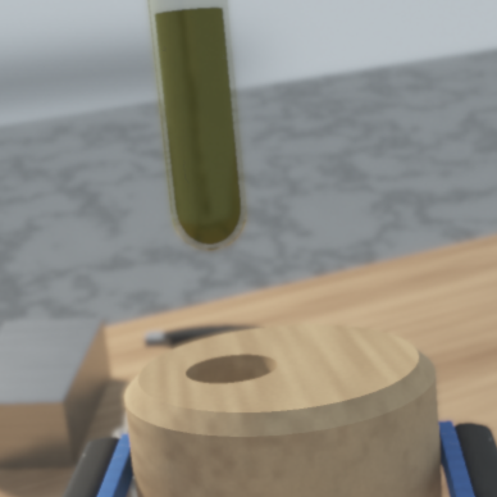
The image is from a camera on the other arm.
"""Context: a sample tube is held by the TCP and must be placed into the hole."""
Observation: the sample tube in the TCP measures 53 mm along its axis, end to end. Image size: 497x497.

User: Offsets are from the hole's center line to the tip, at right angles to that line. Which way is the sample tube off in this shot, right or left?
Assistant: It's off to the left.
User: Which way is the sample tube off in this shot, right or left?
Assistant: It's off to the left.
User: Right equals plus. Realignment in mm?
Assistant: 1 mm
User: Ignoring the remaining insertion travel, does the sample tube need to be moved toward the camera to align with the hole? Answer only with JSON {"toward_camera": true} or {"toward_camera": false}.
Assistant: {"toward_camera": false}
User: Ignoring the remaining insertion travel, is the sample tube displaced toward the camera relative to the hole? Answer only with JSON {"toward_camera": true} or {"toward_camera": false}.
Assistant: {"toward_camera": true}
